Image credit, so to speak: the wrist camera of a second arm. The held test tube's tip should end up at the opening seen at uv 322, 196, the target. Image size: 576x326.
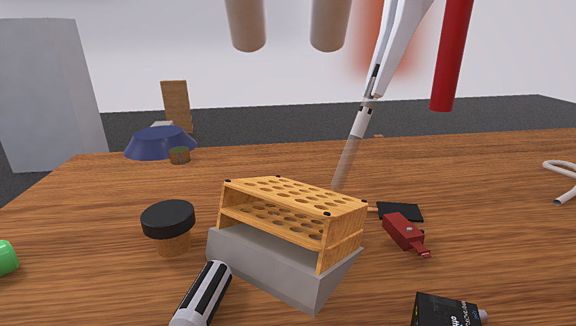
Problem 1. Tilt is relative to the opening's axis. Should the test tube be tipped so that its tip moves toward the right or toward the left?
Its tip should move toward the right.
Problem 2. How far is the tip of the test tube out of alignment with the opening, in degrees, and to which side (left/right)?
10 degrees, left
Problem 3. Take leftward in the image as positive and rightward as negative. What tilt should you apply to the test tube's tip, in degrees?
-10°
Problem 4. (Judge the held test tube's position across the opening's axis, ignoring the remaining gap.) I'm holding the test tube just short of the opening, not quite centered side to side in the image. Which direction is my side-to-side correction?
Leftward.
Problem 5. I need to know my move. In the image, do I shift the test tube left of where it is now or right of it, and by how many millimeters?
Left of it, 8.9 mm
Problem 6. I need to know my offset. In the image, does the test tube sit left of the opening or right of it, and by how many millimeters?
Right of it, 8.9 mm
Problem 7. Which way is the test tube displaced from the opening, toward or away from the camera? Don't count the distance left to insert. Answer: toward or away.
toward
